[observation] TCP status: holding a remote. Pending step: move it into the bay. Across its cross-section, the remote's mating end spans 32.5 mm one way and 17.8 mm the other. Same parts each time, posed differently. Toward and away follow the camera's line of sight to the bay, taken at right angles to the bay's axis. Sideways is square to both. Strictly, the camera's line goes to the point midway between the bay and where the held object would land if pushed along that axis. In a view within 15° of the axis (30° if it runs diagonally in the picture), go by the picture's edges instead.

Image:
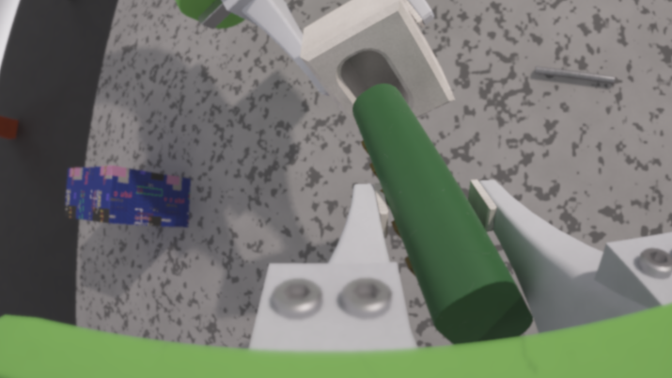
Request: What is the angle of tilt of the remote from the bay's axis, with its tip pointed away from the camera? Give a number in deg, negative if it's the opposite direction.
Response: 4
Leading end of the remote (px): [389, 123]
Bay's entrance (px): [376, 89]

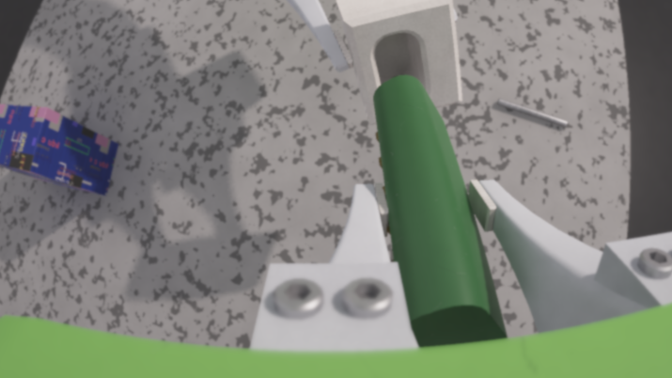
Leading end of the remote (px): [410, 114]
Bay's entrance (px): [402, 73]

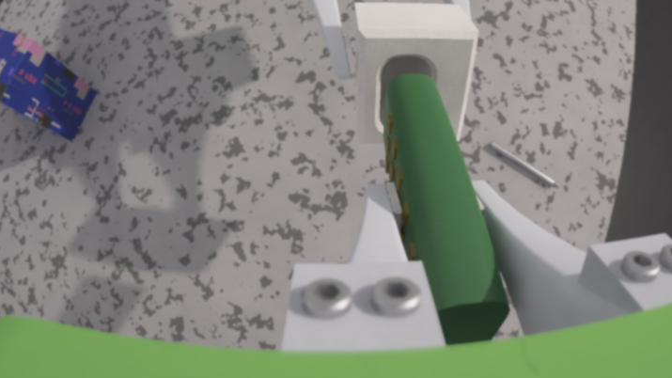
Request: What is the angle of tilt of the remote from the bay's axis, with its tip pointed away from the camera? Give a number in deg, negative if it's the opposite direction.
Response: 0
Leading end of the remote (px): [409, 114]
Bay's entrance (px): [405, 98]

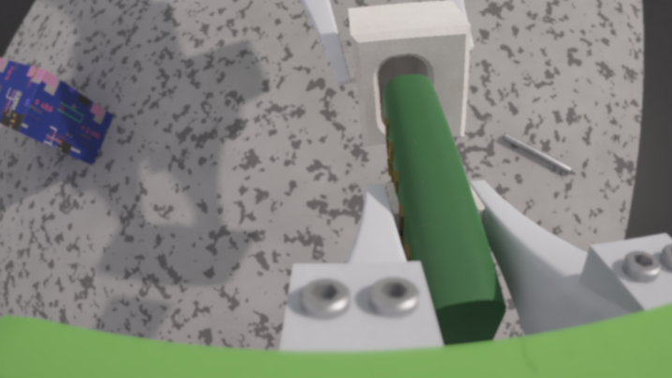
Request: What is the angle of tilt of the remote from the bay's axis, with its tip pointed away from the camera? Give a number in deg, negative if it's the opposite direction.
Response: 0
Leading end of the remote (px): [409, 114]
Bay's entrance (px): [404, 98]

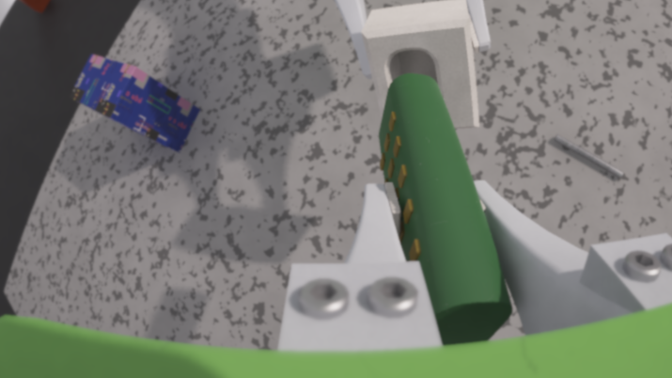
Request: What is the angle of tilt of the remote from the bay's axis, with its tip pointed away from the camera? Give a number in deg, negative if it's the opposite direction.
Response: -1
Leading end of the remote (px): [408, 114]
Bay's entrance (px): [415, 88]

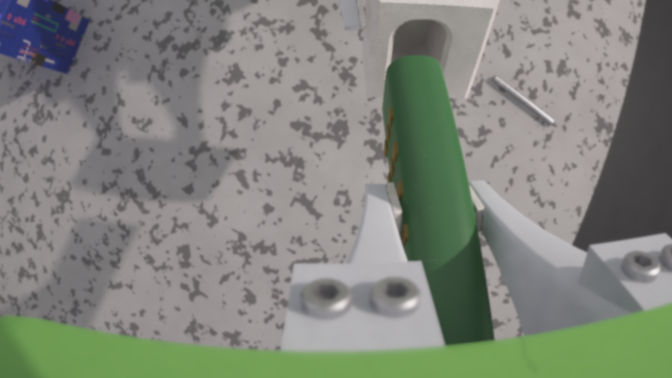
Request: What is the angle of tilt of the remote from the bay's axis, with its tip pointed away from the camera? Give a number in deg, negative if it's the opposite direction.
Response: -2
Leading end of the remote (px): [410, 90]
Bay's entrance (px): [417, 59]
